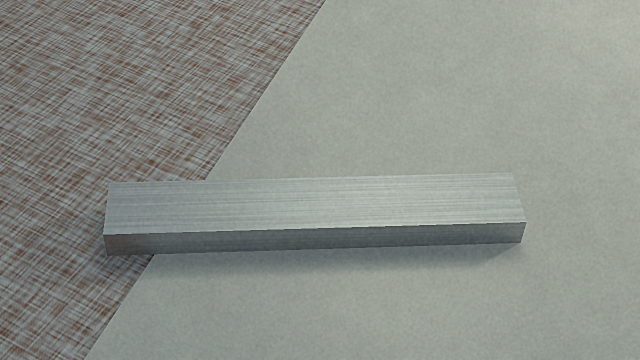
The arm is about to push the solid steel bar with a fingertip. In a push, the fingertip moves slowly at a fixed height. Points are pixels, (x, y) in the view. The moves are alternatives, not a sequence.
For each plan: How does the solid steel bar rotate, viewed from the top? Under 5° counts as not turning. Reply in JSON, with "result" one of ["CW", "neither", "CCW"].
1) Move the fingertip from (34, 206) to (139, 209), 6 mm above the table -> {"result": "neither"}
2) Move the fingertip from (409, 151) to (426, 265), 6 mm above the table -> {"result": "CW"}
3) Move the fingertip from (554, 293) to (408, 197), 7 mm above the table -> {"result": "CCW"}
